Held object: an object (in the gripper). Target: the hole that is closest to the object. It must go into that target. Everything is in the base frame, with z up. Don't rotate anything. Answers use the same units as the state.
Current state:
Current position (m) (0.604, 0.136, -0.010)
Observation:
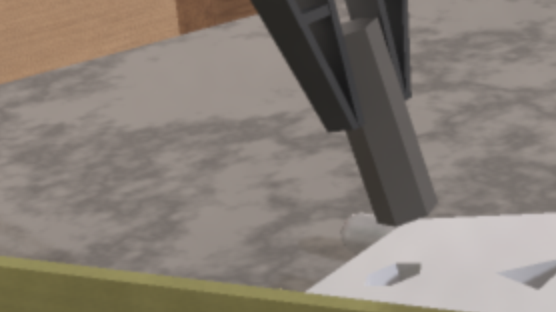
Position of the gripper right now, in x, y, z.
(0.604, 0.136, -0.010)
